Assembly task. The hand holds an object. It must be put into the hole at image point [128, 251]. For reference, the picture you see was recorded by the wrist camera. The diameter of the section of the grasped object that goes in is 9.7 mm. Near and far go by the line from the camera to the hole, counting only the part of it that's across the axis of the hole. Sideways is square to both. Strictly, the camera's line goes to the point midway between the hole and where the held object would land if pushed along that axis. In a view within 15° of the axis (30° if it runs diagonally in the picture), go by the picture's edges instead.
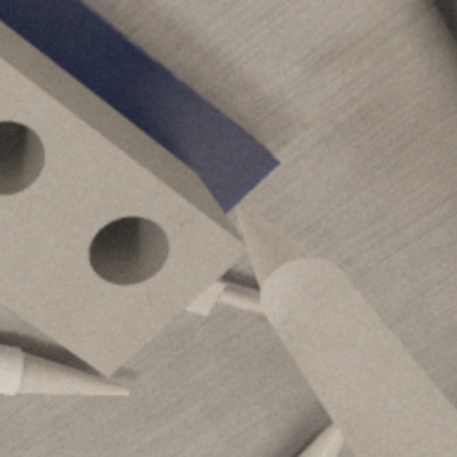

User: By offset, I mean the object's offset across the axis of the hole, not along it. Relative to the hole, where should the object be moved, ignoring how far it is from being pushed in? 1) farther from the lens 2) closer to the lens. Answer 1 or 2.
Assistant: 1
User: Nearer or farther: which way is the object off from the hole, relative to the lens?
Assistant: Nearer
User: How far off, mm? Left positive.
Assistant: -18.8 mm
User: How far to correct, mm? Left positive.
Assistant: 18.8 mm
